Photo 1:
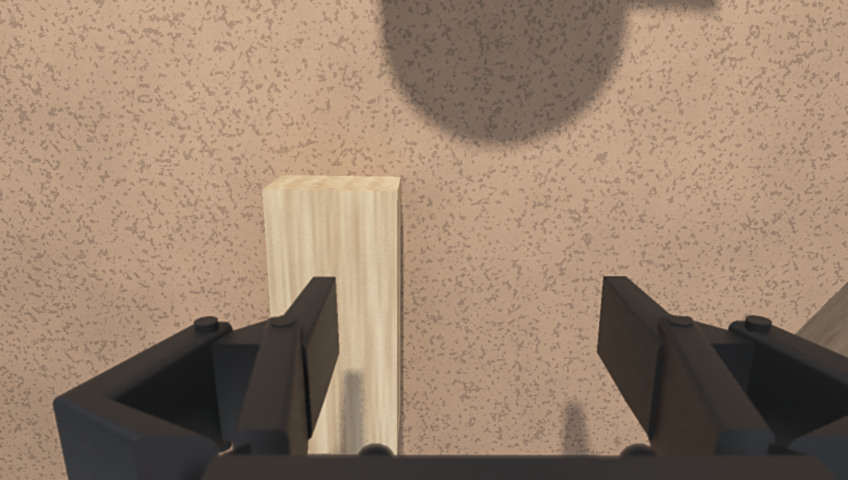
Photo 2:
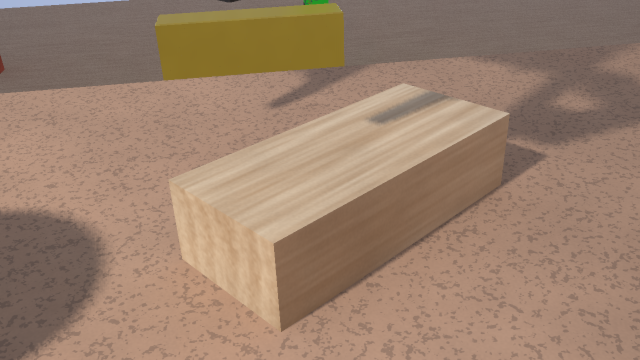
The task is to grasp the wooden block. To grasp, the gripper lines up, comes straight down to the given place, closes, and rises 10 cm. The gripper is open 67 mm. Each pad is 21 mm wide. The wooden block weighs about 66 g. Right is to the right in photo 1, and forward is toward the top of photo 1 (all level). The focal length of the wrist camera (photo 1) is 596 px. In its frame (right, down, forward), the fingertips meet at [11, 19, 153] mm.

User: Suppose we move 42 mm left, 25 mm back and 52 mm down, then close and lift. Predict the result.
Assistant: It's held firmly, and lifts cleanly.
